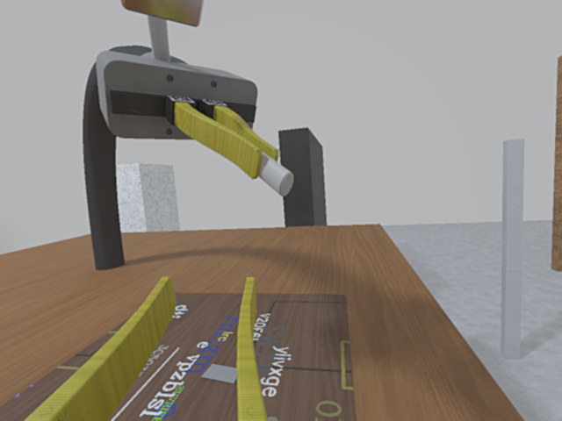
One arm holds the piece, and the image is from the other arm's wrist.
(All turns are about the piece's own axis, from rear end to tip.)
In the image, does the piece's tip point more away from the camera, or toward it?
Toward

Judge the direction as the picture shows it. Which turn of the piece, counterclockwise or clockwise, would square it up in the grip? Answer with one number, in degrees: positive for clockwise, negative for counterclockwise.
-4

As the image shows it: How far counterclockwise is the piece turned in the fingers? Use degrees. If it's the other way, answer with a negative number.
-4
